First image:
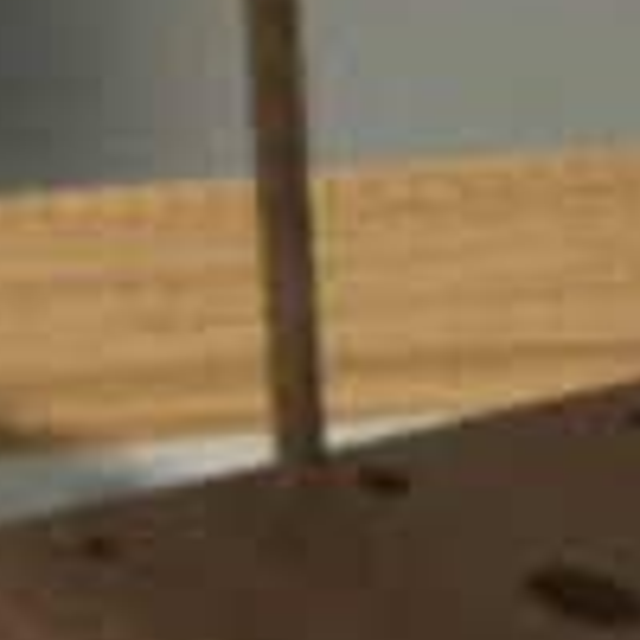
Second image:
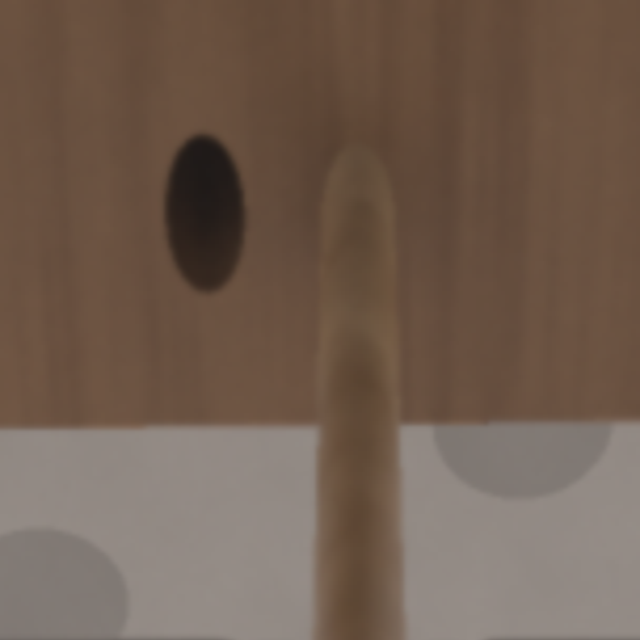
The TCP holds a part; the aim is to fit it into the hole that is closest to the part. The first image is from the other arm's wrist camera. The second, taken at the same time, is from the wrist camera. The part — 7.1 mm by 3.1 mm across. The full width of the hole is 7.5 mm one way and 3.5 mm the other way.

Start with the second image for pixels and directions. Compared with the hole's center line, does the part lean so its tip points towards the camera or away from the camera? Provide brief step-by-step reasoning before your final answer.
If it were straight, the part would be seen about 26° from end-on
It's seen about 24° from end-on
Its rear end leans 26 - 24 = 2° towards the camera, so its tip points away from the camera
So: Away
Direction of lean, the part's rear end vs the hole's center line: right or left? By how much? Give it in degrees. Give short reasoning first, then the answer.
Tip at (357, 221)
30 mm back along its center line: (359, 581)
If it were straight, that would be at (373, 608)
The difference has a component of 14.9 px left
At about 29.48 px/mm, that's 14.9 / 29.48 = 0.5 mm
Its rear end leans asin(0.5 / 30) = 1° that way, so its tip points right
So: Left, 1°
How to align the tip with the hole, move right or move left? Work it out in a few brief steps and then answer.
Tip at (357, 221), hole at (205, 215)
Gap along the axis ≈ 0.3 mm
Pushed straight in, it lands at (357, 218)
Its miss has a component of 152.8 px right
Scale that way ≈ 23.42 px/mm
Offset = 152.8 / 23.42 = 6.5 mm
So: Left
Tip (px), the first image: (302, 496)
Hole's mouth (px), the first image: (381, 482)
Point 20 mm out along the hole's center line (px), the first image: (359, 226)
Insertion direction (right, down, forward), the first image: [0.09, 0.96, 0.28]
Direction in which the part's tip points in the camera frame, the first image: [0.07, 0.95, 0.31]
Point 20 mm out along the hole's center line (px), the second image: (190, 451)
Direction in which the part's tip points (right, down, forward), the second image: [0.02, -0.53, 0.85]
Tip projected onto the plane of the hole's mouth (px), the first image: (302, 499)
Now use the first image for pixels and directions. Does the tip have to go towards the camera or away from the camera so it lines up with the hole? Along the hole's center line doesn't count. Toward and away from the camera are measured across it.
Away
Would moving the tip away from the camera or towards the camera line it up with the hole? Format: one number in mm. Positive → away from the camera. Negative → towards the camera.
+2.4
